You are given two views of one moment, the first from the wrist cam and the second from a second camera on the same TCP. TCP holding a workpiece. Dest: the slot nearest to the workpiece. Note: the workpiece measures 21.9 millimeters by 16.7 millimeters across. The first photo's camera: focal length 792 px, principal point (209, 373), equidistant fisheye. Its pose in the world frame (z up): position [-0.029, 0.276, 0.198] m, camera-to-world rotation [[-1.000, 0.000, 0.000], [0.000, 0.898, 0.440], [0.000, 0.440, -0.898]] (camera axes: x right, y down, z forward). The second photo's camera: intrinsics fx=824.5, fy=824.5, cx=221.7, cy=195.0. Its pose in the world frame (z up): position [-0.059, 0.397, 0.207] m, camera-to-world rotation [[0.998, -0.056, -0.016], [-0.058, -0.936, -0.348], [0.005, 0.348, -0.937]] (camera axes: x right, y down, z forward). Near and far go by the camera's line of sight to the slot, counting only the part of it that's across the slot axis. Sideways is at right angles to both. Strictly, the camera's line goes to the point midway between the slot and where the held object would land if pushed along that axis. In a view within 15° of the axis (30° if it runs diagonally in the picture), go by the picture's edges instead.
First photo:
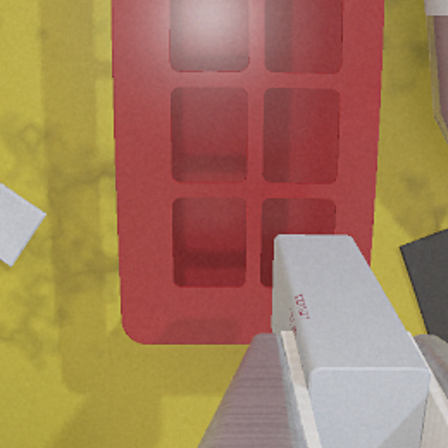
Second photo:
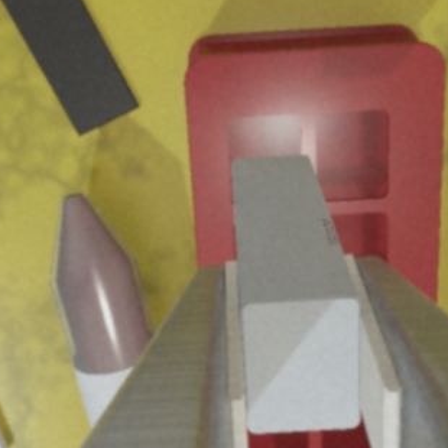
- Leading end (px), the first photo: (311, 284)
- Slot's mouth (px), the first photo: (297, 244)
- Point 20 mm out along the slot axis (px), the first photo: (306, 269)
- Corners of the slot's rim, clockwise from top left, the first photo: (261, 197), (336, 198), (331, 288), (259, 288)
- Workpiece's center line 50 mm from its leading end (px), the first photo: (349, 392)
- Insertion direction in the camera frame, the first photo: [0.00, -0.44, 0.90]
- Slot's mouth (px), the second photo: (265, 161)
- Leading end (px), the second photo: (272, 204)
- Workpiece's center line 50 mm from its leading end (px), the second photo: (293, 318)
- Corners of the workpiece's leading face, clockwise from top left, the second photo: (231, 158), (310, 153), (312, 248), (236, 252)
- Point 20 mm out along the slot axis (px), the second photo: (270, 189)
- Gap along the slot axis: 29.6 mm
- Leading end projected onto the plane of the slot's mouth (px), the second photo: (265, 161)
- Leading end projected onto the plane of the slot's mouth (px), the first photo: (297, 243)

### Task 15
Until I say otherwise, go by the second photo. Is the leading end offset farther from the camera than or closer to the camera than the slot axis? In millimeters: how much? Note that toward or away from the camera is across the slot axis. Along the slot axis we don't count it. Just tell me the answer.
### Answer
0.0 mm

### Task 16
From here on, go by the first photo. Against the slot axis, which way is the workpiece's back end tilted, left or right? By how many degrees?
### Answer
0 deg

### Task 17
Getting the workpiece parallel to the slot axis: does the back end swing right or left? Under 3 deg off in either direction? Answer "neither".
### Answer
neither
